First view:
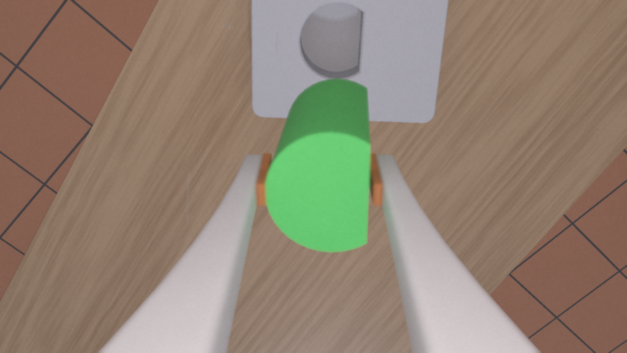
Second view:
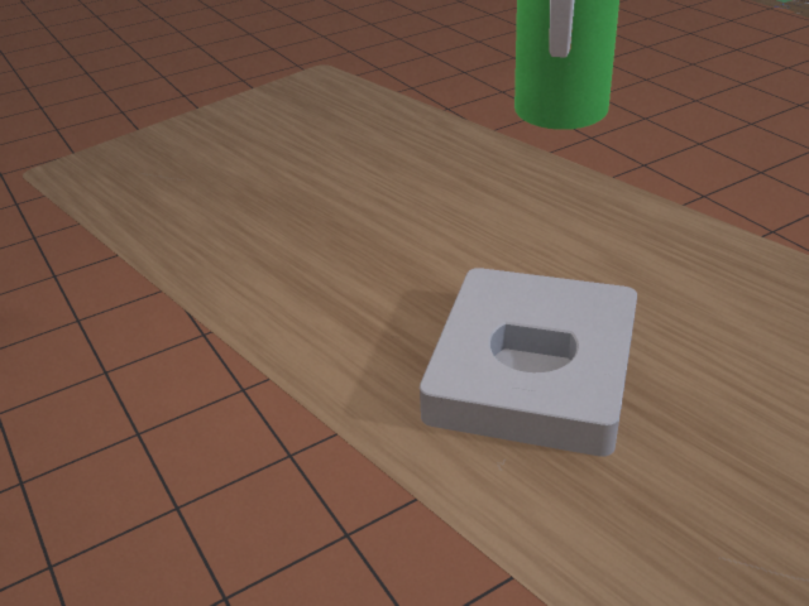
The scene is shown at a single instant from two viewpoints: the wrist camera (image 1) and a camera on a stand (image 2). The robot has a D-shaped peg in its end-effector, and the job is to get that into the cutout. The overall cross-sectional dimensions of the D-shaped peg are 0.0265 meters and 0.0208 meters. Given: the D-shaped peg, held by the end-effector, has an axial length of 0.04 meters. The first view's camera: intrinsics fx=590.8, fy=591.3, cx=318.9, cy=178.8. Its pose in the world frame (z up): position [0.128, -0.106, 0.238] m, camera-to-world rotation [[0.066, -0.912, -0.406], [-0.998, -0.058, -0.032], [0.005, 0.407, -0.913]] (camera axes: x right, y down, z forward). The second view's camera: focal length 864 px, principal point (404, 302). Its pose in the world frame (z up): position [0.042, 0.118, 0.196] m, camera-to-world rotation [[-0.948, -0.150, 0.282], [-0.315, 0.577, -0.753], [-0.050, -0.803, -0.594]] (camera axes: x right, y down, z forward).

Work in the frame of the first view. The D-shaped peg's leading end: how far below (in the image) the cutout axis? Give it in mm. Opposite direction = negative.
+4.9
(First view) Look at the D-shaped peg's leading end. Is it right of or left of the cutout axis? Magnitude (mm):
Left, 3.2 mm
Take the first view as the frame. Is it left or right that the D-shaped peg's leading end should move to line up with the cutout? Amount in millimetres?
Right, 3.2 mm
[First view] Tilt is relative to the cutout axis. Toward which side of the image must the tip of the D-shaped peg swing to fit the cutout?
Left
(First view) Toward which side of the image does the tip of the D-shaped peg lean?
Right
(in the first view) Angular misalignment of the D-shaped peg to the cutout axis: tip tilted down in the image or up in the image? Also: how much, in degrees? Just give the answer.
0 degrees
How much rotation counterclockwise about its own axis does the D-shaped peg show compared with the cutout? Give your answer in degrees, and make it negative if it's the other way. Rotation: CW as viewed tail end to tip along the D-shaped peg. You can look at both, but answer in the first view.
+2
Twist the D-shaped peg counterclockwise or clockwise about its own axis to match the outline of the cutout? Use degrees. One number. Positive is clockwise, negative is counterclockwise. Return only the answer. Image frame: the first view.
+2
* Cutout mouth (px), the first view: (337, 41)
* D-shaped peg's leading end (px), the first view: (337, 128)
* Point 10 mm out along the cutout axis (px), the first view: (338, 46)
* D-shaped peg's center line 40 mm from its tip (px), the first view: (330, 194)
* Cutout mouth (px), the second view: (533, 343)
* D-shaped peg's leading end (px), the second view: (561, 106)
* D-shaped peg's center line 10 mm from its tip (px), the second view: (563, 74)
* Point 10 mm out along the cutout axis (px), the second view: (534, 320)
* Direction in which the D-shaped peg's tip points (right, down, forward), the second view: [0.06, 0.76, 0.64]
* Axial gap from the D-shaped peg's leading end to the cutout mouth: 90.8 mm
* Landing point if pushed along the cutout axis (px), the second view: (546, 350)
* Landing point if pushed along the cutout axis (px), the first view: (329, 54)
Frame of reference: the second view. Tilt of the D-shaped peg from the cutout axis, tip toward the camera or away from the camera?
Away
